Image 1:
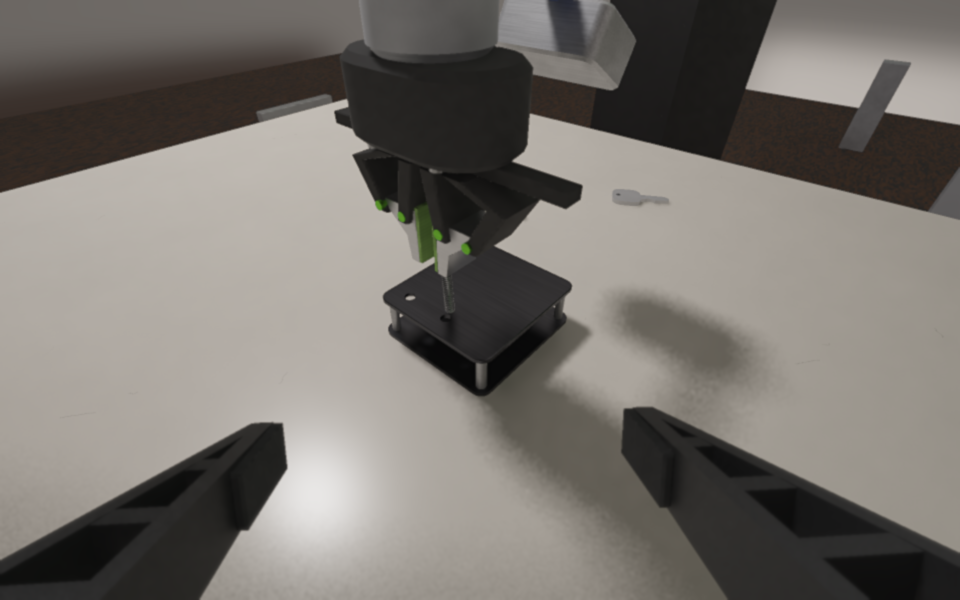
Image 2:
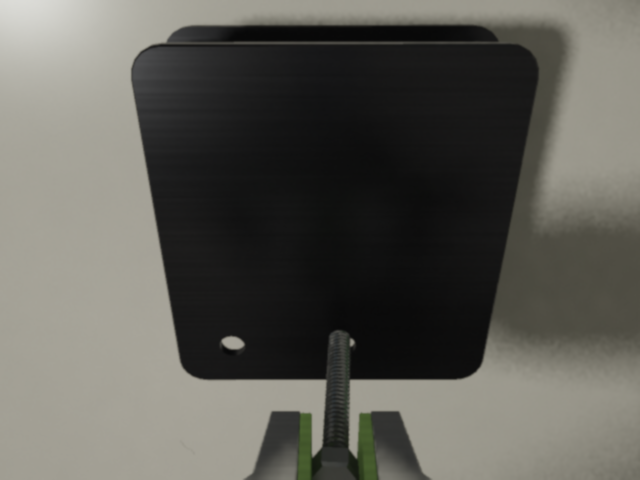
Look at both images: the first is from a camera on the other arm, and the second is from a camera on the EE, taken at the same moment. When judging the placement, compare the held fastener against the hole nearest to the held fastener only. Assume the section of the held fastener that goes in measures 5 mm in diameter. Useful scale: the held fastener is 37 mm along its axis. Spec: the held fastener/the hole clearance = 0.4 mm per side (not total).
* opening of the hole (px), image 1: (445, 318)
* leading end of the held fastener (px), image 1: (450, 310)
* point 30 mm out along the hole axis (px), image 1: (442, 269)
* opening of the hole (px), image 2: (343, 346)
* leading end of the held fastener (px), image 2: (339, 338)
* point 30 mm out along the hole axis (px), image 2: (349, 452)
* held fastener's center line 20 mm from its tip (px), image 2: (337, 404)
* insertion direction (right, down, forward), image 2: [0.00, -0.49, 0.87]
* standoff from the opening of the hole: 2.0 mm
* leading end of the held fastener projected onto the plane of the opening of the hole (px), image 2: (339, 332)
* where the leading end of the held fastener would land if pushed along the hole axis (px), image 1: (450, 313)

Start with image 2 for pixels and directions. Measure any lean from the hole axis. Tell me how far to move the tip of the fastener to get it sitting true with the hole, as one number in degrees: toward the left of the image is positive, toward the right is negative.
3°

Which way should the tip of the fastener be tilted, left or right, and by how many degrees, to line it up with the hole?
Left, 3 degrees

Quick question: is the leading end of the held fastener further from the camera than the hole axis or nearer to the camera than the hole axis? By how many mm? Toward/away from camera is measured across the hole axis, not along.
4.2 mm nearer

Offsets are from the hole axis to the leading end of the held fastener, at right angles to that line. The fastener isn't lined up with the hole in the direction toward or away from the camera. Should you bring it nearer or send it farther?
Farther
